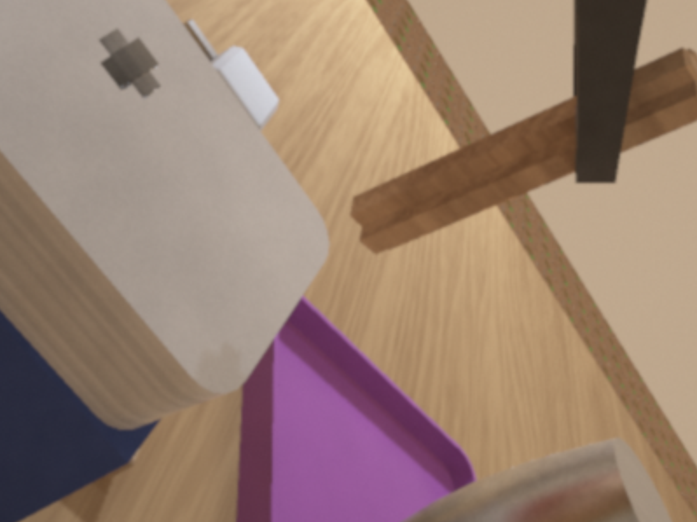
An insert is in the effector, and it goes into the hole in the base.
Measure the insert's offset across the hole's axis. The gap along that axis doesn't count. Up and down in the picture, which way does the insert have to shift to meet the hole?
Up

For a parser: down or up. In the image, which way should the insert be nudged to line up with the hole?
up

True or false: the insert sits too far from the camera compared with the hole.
True

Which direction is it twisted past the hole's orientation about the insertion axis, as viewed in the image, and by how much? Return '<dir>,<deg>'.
counterclockwise,20

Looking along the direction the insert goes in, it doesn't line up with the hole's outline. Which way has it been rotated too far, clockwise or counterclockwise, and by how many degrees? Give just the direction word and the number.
counterclockwise 20
